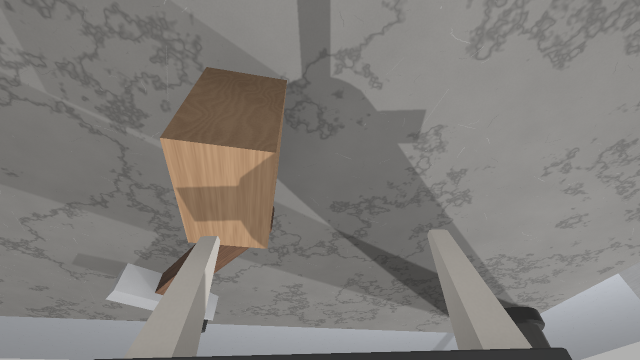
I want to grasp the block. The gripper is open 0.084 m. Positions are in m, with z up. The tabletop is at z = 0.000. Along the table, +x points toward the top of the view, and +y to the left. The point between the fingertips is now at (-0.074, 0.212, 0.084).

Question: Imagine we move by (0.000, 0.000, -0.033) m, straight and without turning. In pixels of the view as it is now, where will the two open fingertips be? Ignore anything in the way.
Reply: (235, 180) and (408, 174)

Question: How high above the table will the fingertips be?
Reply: 0.051 m

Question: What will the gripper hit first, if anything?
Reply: The block

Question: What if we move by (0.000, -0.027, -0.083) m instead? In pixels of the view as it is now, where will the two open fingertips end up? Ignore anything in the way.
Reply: (296, 122) and (433, 118)

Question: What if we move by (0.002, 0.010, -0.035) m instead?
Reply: (214, 174) and (387, 169)

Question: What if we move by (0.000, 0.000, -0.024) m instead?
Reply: (231, 193) and (413, 188)

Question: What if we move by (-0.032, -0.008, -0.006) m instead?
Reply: (254, 264) and (424, 259)

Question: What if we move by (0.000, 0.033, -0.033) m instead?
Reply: (167, 181) and (340, 176)

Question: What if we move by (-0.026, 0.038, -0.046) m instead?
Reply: (184, 196) and (328, 192)

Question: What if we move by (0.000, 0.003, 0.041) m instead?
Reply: (176, 354) and (459, 347)

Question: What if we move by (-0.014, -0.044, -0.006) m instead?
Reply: (326, 242) and (512, 236)
